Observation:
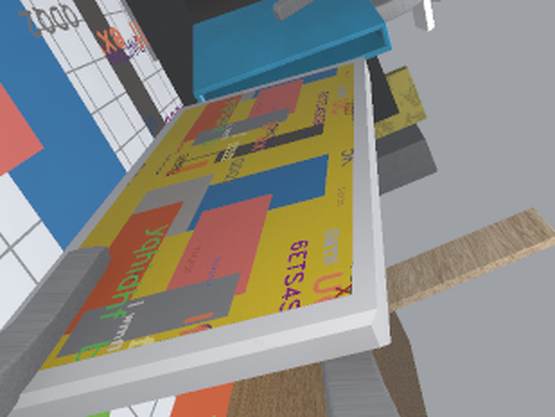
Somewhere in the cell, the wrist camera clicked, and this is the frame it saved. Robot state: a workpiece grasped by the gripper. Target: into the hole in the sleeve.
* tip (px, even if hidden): (274, 90)
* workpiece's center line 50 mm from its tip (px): (245, 162)
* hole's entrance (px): (297, 70)
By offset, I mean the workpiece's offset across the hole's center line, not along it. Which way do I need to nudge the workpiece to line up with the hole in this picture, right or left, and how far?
Right, 10.3 mm
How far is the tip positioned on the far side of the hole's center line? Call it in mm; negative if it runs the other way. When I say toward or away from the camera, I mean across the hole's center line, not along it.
0.8
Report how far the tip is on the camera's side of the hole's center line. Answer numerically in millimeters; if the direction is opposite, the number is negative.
-0.8
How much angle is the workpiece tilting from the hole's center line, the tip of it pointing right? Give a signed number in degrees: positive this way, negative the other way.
13
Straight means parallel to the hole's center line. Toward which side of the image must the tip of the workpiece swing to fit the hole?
Left
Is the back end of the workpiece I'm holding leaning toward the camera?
Yes.
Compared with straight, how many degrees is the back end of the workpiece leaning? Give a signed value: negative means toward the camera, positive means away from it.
-14°
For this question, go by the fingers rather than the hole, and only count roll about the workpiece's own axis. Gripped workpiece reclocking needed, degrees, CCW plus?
-15°
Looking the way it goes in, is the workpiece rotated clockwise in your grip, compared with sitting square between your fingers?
No
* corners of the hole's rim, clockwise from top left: (201, 96), (381, 29), (386, 47), (211, 112)
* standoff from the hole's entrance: 7.7 mm
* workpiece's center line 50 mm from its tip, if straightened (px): (297, 185)
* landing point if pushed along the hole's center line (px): (271, 79)
